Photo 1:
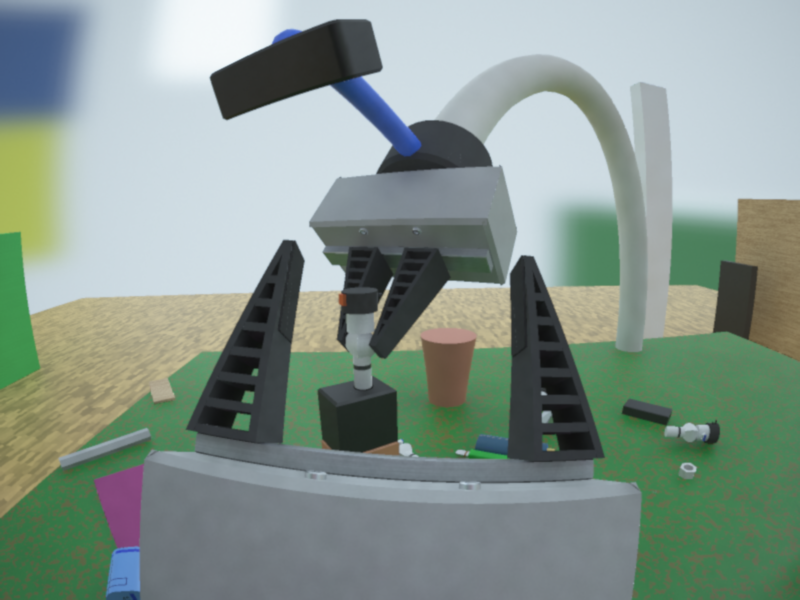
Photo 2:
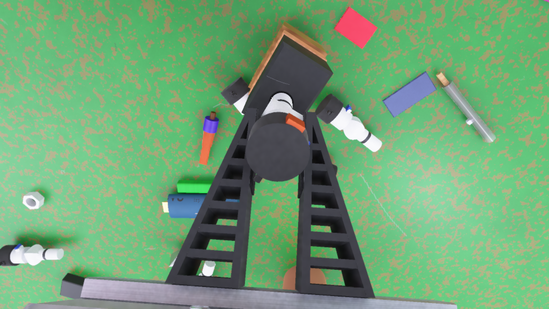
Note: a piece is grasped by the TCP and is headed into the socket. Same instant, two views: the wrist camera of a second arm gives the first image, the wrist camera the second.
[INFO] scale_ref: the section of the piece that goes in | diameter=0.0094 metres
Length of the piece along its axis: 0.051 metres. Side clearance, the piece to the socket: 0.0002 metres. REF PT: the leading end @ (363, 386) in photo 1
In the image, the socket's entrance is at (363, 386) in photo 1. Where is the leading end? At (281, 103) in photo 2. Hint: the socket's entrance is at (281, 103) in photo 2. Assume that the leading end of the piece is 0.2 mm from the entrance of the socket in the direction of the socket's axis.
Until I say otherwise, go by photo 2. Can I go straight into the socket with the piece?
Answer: Yes. It's lined up and straight, so guide it straight in.
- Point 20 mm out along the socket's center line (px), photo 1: (361, 350)
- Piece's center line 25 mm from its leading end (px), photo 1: (361, 341)
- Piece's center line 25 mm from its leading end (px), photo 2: (279, 122)
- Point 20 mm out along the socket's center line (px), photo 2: (279, 118)
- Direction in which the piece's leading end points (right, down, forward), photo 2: [0.04, -0.42, 0.91]
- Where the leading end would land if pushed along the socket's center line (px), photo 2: (281, 103)
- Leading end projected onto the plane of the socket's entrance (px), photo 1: (363, 386)
